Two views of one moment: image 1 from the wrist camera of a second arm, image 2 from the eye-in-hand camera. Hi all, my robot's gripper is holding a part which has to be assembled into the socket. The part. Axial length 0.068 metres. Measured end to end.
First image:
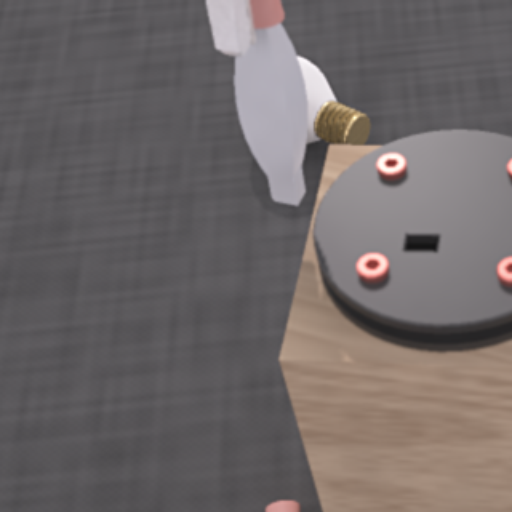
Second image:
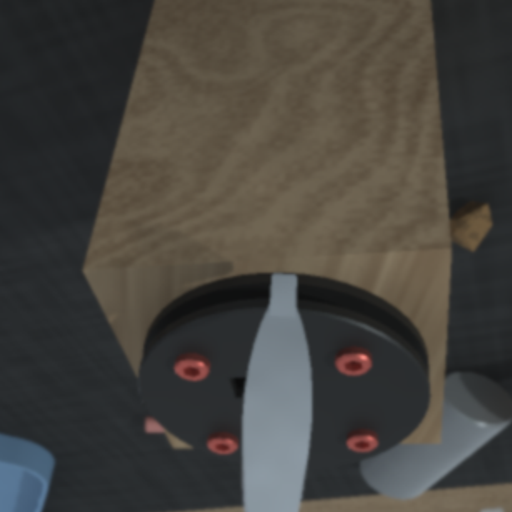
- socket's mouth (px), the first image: (421, 242)
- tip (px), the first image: (289, 198)
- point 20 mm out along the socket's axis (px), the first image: (411, 165)
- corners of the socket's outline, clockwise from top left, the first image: (406, 234), (439, 234), (437, 251), (403, 250)
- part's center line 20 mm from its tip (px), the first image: (275, 120)
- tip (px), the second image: (283, 284)
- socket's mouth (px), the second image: (244, 388)
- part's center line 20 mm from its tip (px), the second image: (277, 397)
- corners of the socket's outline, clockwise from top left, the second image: (229, 378), (253, 377), (259, 397), (235, 398)
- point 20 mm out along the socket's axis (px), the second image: (234, 485)
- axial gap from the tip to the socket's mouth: 0 mm
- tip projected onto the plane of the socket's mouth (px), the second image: (283, 283)
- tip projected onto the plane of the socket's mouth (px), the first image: (289, 199)
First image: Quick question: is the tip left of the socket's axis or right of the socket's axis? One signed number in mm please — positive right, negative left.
-24
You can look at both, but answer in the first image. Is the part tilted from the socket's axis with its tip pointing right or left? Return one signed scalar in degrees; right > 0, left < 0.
-3
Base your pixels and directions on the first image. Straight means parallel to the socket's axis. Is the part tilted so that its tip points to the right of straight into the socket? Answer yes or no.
no
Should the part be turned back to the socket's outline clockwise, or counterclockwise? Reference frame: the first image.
counterclockwise
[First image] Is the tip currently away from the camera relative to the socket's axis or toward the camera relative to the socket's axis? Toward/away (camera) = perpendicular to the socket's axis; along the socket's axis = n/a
away
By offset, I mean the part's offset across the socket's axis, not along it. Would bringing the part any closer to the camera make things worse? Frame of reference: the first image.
No
